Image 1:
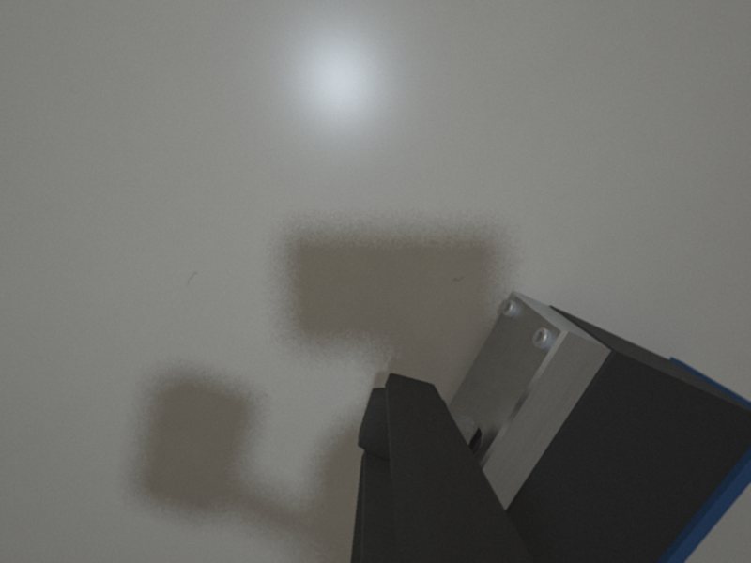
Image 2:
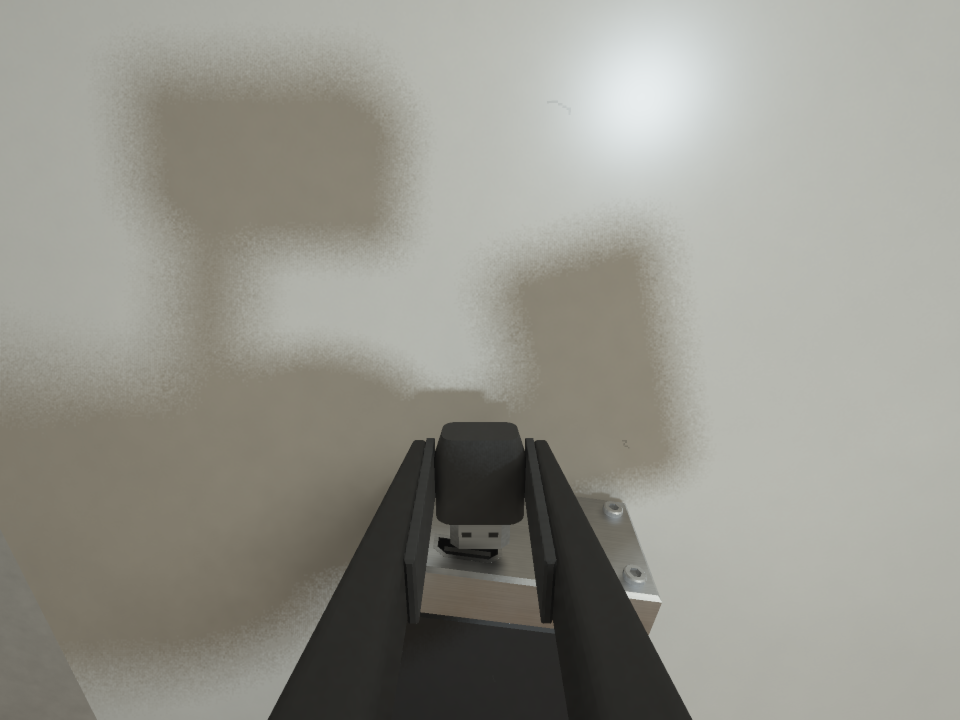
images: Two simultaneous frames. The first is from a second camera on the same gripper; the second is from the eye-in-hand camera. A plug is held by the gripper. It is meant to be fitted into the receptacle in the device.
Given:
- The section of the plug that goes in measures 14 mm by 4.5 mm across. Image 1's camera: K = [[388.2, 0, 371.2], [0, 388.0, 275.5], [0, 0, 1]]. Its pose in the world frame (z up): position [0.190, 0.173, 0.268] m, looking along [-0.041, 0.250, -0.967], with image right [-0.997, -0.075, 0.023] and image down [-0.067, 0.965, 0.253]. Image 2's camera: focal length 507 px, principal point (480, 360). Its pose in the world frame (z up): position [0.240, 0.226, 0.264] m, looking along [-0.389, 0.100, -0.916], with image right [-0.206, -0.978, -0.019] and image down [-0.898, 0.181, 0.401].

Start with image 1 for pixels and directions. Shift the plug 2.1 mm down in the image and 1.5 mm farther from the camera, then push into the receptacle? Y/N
No. Swing the plug's tail end 6.5° up in the image and 5.9° closer to the camera, pivoting on its leading end. Then make that move, and push it straight in.
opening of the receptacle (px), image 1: (469, 451)
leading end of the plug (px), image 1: (466, 442)
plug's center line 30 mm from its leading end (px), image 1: (366, 416)
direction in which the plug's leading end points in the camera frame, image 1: [0.96, 0.27, 0.06]
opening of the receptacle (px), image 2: (467, 548)
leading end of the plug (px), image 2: (479, 542)
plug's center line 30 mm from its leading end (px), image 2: (479, 432)
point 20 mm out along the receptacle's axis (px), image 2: (480, 481)
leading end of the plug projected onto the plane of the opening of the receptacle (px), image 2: (478, 550)
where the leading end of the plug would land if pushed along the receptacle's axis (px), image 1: (473, 445)
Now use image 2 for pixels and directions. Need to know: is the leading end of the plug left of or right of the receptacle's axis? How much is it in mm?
right, 2.6 mm
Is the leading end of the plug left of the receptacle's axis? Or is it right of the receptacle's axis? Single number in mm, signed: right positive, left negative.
+2.6
